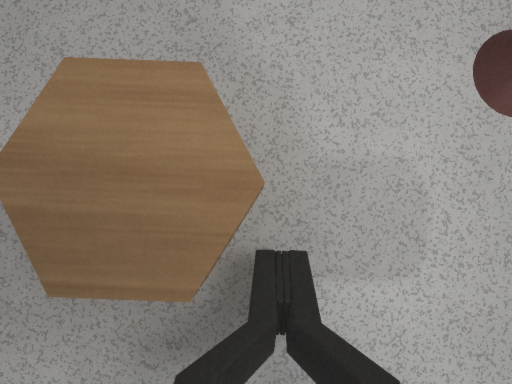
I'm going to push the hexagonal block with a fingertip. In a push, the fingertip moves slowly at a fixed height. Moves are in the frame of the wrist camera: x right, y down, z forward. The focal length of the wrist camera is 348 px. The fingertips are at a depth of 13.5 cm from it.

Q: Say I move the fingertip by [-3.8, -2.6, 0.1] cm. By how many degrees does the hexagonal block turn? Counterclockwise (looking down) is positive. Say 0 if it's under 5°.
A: 0
